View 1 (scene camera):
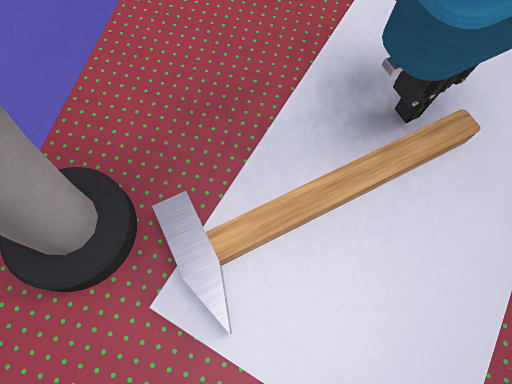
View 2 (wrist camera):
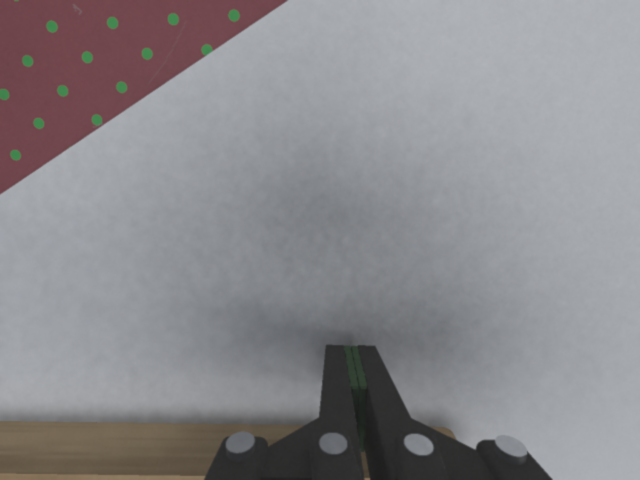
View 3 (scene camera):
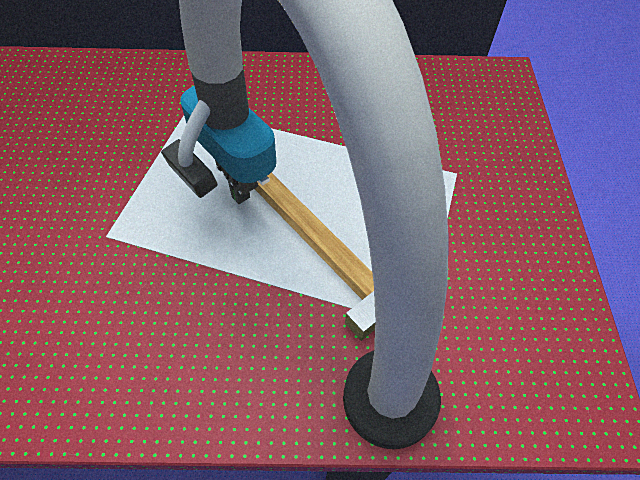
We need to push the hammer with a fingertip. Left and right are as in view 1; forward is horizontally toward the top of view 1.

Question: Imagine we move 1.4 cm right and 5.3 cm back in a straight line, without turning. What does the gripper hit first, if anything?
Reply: The hammer
